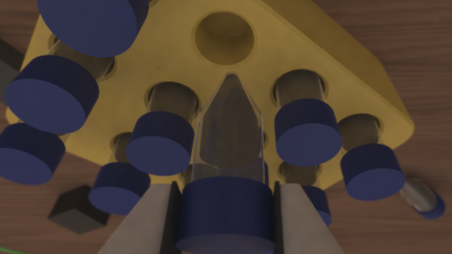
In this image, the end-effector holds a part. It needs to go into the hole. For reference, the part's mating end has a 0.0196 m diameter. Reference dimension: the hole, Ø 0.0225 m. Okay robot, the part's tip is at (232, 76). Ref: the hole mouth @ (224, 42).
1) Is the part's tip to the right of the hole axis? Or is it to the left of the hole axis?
right
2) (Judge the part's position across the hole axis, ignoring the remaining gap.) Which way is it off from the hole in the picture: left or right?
Right
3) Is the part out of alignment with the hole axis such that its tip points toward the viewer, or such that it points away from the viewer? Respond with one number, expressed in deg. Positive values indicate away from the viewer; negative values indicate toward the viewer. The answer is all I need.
-11.6
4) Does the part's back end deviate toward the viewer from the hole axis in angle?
no
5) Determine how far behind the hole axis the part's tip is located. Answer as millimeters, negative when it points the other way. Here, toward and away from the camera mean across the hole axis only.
1.8
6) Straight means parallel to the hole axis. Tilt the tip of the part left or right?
Right
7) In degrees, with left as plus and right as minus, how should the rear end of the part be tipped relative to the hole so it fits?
+1.8°
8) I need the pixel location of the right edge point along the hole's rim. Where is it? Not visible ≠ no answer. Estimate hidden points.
(254, 45)
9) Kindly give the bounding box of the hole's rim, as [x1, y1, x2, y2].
[194, 13, 254, 67]
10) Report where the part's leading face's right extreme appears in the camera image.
(239, 76)
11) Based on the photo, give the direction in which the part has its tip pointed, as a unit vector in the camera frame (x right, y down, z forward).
[0.00, -0.82, 0.57]
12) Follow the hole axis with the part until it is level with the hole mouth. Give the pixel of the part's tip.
(234, 47)
